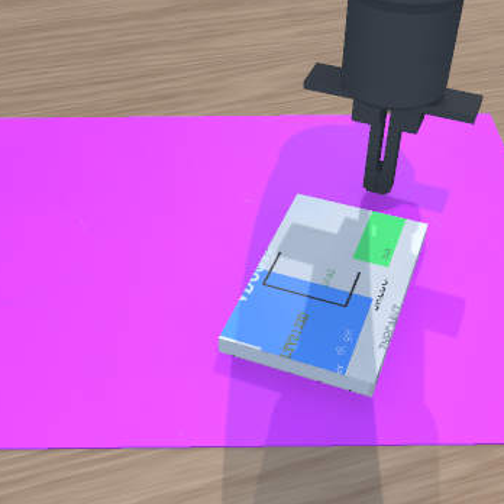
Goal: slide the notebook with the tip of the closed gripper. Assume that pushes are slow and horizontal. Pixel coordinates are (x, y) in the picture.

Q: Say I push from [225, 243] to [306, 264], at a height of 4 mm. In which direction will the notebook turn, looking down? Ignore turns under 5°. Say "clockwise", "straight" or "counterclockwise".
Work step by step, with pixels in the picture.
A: In the picture, it goes mostly right.
The center of mass is at [330, 283].
The push's line passes above the center of mass.
Pushing right, above the center of mass, turns it clockwise.
Answer: clockwise
